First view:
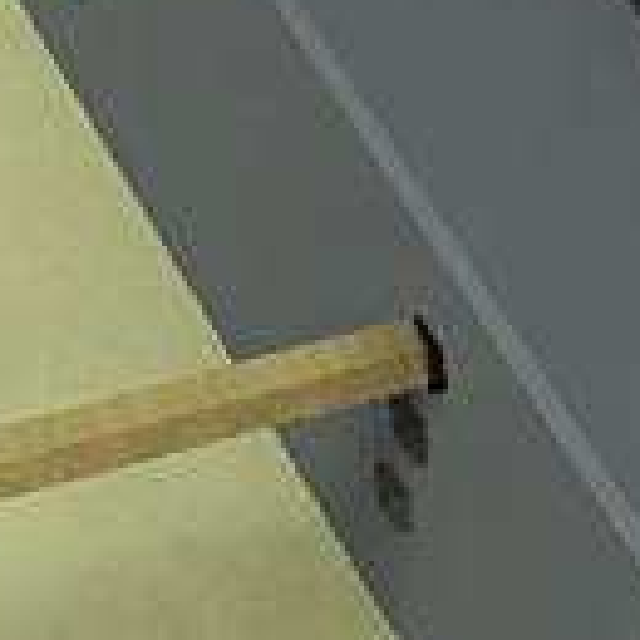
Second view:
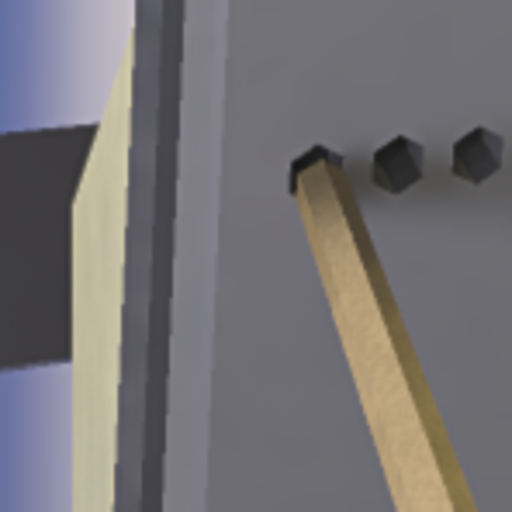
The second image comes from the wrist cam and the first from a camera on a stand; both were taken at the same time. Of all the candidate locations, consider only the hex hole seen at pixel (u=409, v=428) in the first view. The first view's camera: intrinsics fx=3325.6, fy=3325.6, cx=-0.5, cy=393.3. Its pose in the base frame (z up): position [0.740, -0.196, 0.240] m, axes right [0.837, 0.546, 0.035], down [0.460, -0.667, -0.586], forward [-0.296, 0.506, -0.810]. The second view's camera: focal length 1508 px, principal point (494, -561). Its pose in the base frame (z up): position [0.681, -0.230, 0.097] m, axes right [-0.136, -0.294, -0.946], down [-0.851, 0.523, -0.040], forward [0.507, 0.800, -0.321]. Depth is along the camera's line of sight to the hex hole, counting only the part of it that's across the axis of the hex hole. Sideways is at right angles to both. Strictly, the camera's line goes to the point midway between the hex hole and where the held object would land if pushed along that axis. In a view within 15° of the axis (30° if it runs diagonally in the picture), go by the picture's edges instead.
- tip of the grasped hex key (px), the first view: (416, 351)
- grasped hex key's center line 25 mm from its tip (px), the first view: (64, 446)
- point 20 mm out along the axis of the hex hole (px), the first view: (145, 521)
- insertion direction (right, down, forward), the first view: [0.91, -0.31, 0.26]
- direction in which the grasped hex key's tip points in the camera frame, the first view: [0.94, -0.25, 0.23]
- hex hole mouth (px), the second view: (398, 165)
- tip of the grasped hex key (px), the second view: (319, 183)
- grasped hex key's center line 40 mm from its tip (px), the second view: (429, 490)
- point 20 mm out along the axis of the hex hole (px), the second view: (457, 273)
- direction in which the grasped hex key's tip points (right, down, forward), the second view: [-0.31, -0.10, 0.94]
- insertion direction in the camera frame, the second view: [-0.32, -0.02, 0.95]
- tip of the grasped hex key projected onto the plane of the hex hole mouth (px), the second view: (318, 181)
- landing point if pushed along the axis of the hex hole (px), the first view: (420, 350)
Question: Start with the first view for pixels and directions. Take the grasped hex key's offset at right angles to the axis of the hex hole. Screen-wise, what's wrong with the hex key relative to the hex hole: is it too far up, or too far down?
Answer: It's too far up on the screen.
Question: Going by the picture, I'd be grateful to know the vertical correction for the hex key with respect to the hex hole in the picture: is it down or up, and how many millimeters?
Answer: Down, 4.8 mm
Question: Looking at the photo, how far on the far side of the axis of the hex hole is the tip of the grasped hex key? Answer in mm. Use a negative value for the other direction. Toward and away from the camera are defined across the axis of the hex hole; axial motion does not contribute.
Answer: -6.6
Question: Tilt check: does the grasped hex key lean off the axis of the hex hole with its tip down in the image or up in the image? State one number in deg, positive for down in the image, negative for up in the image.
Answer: +4
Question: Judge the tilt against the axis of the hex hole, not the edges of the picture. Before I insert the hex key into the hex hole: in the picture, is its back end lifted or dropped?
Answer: Lifted
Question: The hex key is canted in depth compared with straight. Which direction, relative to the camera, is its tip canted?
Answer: Toward the camera
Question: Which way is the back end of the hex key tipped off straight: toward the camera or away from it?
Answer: The back end is tipped away from the camera.
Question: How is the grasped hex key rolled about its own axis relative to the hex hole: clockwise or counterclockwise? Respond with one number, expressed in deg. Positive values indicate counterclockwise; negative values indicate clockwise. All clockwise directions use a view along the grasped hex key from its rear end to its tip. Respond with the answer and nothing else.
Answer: -3
